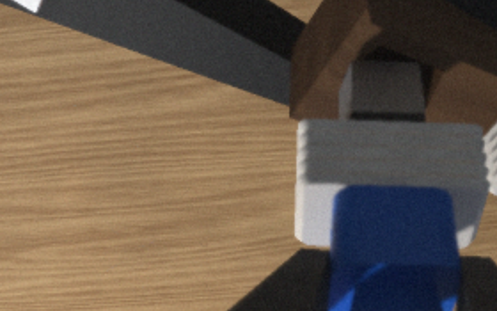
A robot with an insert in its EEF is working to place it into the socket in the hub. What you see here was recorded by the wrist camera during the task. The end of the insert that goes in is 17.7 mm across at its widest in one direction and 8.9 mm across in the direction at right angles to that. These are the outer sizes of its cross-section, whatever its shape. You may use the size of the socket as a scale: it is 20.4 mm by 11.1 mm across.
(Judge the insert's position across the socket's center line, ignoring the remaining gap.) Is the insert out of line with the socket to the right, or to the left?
left

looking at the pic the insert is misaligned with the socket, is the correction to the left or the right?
to the right

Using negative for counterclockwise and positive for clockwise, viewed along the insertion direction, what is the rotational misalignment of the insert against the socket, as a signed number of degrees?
-25°

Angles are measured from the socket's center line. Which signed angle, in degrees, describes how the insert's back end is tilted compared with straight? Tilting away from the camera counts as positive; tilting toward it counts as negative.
+3°

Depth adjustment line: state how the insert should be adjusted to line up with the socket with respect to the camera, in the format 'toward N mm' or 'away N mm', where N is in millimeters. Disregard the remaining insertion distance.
away 2 mm
